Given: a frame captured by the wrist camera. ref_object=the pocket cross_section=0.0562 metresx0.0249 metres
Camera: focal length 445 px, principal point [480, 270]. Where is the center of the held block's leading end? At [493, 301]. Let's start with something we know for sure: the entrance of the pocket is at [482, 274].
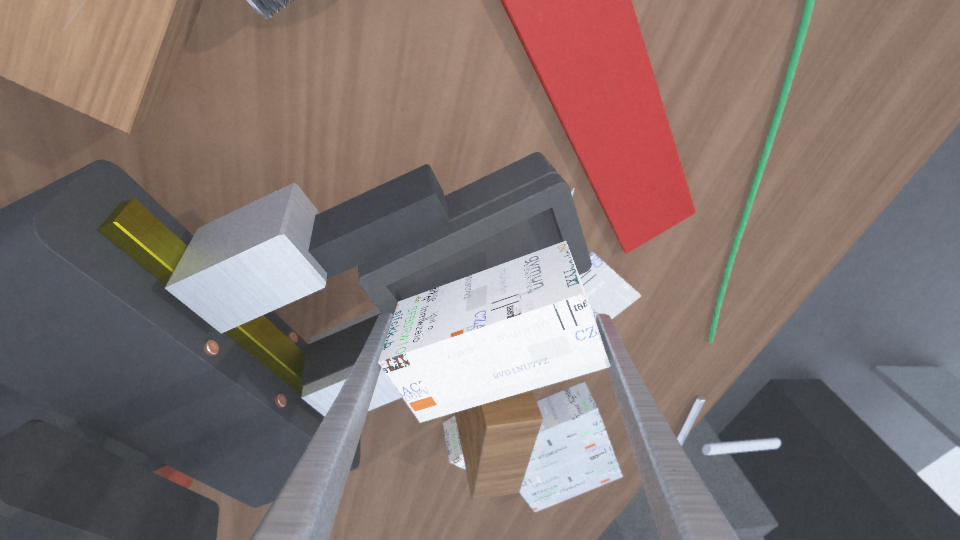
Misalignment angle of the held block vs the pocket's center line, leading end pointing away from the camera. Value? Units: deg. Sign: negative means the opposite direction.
13
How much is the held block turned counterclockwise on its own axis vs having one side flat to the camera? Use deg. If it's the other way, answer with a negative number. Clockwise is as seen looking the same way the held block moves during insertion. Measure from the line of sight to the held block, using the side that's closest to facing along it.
23
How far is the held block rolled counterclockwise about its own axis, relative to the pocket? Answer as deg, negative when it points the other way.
1
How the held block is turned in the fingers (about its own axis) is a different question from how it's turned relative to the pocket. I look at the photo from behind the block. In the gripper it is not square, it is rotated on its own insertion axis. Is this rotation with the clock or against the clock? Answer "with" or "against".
against
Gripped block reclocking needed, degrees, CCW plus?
-23°
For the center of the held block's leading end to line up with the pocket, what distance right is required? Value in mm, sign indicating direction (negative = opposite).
-0.2
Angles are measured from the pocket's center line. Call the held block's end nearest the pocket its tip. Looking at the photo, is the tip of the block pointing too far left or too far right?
It's pointing too far right.
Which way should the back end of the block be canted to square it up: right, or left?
It should be canted right.
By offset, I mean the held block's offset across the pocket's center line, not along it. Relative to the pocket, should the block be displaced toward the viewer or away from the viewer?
Toward the viewer
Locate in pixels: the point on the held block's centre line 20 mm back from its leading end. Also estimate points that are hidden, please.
[493, 341]
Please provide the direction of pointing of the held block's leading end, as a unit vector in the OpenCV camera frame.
[0.03, -0.49, 0.87]
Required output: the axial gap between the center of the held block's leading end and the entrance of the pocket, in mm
7.8 mm
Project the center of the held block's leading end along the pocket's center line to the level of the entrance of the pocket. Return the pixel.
[487, 286]
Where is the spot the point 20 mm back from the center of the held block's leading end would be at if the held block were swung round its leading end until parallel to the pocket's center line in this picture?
[511, 347]
